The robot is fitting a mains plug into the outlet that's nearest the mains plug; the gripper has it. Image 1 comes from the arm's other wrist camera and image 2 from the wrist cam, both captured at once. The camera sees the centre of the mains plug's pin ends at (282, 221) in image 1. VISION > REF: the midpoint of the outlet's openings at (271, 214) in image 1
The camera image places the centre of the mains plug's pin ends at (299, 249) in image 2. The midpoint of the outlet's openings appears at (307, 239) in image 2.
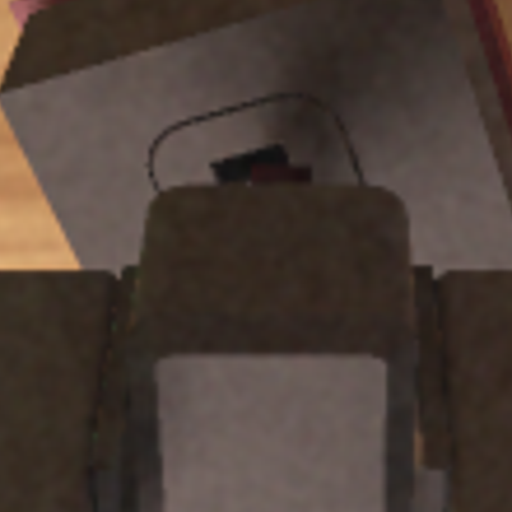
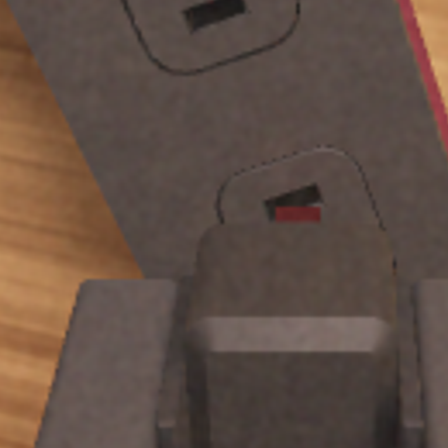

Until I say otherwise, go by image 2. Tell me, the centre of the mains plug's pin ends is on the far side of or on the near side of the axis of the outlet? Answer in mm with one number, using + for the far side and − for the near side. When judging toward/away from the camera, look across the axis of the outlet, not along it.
0.4

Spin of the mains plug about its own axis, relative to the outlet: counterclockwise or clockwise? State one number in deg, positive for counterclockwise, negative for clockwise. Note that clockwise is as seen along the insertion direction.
-19.0

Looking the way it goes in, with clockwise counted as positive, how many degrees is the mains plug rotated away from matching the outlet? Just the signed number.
+19.0

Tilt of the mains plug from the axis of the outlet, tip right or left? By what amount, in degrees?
right, 2.8°

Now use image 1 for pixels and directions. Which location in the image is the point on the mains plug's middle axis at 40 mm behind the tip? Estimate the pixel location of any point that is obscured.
(274, 450)

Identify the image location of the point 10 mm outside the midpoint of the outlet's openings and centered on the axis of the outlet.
(264, 265)

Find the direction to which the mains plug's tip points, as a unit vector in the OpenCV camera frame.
[0.00, -0.58, 0.82]

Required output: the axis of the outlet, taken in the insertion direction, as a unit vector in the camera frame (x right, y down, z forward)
[0.05, -0.59, 0.80]

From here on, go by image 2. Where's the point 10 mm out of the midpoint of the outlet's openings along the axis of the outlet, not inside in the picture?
(310, 274)

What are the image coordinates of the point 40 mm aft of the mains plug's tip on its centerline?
(292, 419)

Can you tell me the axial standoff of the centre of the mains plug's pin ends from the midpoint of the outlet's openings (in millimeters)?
2.0 mm

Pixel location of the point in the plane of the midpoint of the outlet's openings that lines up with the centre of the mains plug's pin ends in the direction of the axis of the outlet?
(298, 242)

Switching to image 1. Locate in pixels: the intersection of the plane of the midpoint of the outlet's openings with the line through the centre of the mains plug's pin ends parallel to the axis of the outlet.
(284, 211)

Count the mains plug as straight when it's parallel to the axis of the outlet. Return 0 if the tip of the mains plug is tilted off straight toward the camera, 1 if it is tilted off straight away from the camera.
1

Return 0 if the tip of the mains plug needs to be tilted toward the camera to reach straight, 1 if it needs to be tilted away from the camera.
0
